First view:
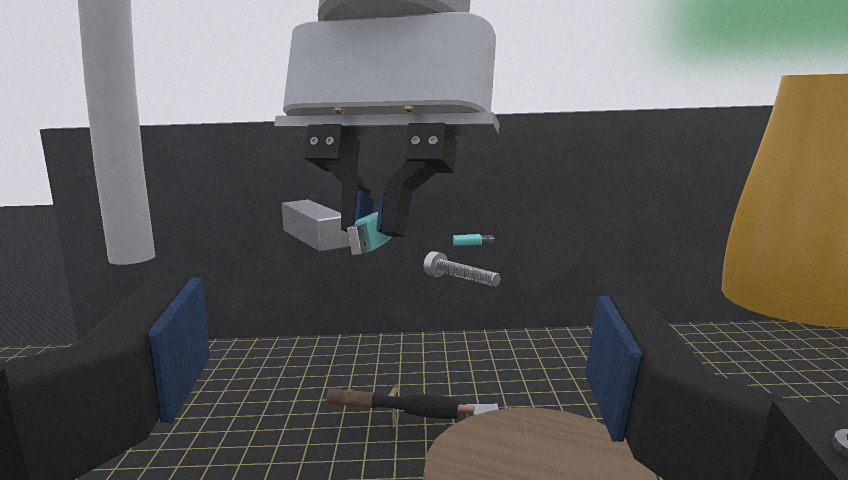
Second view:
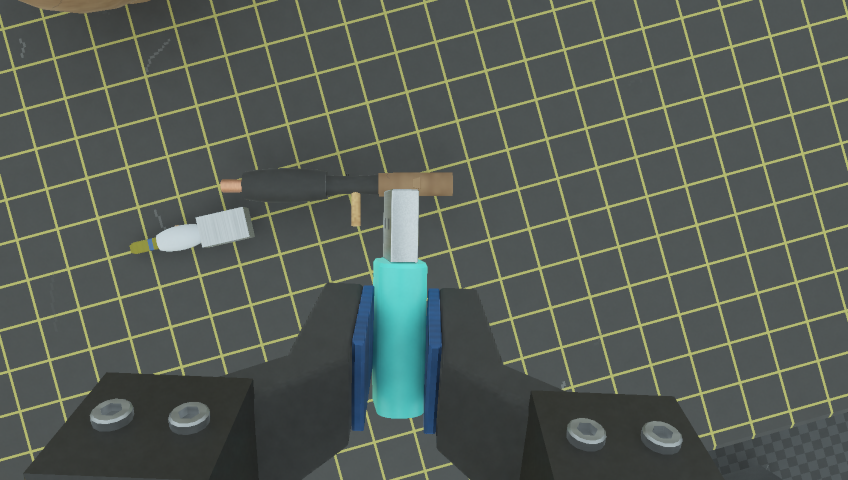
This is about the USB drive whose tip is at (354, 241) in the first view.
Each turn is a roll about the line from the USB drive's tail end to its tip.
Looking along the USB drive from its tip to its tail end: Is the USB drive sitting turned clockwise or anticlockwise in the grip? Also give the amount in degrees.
9 deg anticlockwise
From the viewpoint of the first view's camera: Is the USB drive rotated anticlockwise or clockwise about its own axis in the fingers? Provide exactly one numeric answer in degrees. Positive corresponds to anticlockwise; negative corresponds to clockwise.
9
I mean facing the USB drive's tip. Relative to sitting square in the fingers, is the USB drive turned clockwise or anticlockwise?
anticlockwise
